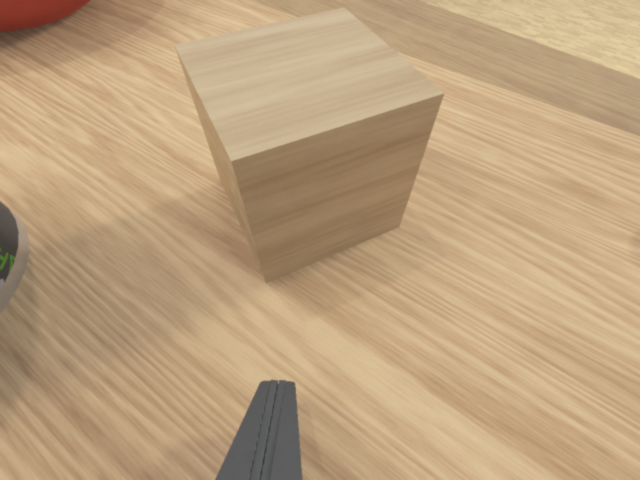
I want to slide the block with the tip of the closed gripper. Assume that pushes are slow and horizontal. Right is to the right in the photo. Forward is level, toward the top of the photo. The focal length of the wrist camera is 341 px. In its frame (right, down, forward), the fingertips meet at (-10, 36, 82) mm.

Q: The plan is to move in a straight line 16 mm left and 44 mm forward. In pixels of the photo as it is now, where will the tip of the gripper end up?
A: (236, 237)

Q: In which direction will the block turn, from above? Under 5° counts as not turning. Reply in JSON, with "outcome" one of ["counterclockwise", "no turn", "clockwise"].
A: {"outcome": "no turn"}
